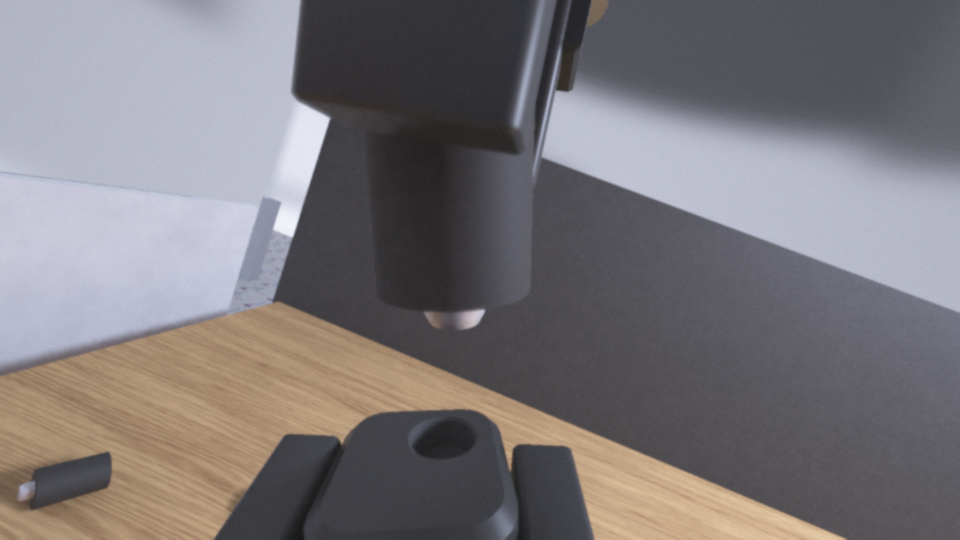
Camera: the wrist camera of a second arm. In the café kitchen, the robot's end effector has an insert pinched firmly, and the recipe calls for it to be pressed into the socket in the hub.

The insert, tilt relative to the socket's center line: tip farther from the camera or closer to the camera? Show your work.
If it were straight, the insert would be seen about 74° from end-on
It's seen about 69° from end-on
Its rear end leans 74 - 69 = 5° closer to the camera, so its tip points farther from the camera
Answer: Farther
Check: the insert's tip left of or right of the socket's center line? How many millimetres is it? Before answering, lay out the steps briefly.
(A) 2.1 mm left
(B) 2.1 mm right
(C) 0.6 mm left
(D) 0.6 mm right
Tip at [454, 320], socket at [443, 435]
Gap along the axis ≈ 22.3 mm
Pushed straight in, it lands at [454, 436]
Its miss has a component of 11.2 px right
Scale that way ≈ 5.38 px/mm
Offset = 11.2 / 5.38 = 2.1 mm
Answer: B
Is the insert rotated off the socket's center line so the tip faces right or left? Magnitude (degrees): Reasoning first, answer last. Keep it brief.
Tip at [454, 320]
20 mm back along its center line: [452, 206]
If it were straight, that would be at [455, 206]
The difference has a component of 3.2 px left
At about 5.99 px/mm, that's 3.2 / 5.99 = 0.5 mm
Its rear end leans asin(0.5 / 20) = 1° that way, so its tip points right
Answer: 1° right
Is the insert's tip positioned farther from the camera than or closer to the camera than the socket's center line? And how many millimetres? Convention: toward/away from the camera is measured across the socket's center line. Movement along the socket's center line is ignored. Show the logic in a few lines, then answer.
Tip at [454, 320], socket at [443, 435]
Gap along the axis ≈ 22.3 mm
Pushed straight in, it lands at [454, 436]
Its miss has a component of 1.2 px closer to the camera
Scale that way ≈ 3.26 px/mm
Offset = 1.2 / 3.26 = 0.4 mm
Answer: 0.4 mm closer
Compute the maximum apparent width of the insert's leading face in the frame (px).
49
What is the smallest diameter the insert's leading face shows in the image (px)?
18
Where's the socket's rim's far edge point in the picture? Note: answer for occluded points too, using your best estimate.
[444, 417]
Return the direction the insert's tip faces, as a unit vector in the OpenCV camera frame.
[0.01, 0.98, 0.22]
